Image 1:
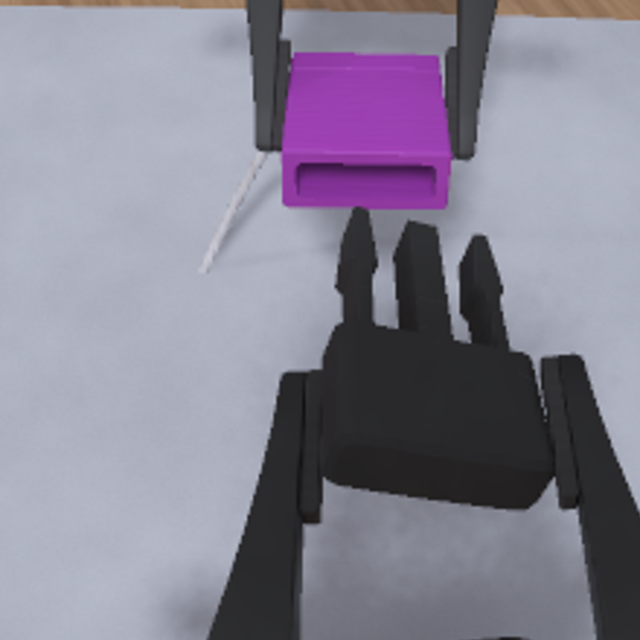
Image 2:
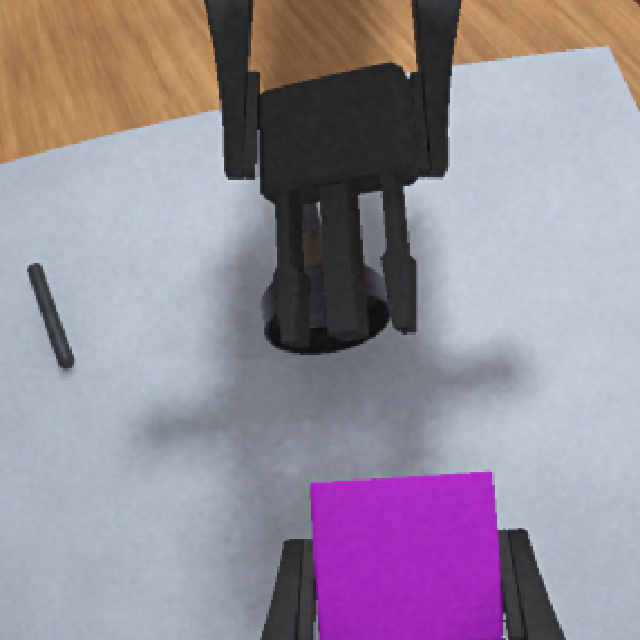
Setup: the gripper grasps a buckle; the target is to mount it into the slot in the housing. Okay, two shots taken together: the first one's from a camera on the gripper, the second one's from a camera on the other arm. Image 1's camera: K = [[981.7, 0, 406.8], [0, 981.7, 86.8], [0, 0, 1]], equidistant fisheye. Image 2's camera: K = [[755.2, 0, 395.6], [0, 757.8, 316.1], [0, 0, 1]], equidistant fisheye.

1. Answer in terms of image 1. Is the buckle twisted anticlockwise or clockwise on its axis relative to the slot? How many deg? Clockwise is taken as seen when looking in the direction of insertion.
Clockwise, 16 deg
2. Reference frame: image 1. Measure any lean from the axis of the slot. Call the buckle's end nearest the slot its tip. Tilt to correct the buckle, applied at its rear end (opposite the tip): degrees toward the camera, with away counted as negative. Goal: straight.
-4°
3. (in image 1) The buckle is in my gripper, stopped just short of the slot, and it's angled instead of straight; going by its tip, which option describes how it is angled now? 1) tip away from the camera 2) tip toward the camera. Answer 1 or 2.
1
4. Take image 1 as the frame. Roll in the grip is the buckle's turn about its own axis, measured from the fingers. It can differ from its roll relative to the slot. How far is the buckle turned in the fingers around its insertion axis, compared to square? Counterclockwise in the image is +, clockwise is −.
-22°
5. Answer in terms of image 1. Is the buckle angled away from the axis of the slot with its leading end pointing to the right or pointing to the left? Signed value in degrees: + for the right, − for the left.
-1
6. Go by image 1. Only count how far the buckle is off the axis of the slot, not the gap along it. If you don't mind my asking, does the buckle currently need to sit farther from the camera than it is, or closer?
farther
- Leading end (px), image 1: [414, 239]
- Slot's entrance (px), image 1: [365, 182]
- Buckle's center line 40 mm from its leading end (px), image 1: [435, 422]
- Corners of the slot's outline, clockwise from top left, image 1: [295, 162], [437, 165], [434, 200], [296, 198]
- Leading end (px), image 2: [349, 337]
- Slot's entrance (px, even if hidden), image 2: [401, 479]
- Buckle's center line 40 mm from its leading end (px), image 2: [335, 131]
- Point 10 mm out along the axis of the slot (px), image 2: [397, 424]
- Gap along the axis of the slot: 0.025 m
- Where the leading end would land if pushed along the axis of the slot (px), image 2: [356, 479]
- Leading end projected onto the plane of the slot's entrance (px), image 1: [408, 149]
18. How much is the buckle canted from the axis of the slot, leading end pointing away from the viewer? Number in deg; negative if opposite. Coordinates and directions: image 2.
+4
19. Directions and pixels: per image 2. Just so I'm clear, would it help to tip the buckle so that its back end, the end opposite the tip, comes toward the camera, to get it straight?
No
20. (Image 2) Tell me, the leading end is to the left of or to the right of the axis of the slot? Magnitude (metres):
Left, 0.008 m
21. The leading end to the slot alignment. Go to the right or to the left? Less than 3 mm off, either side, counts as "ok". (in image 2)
Right
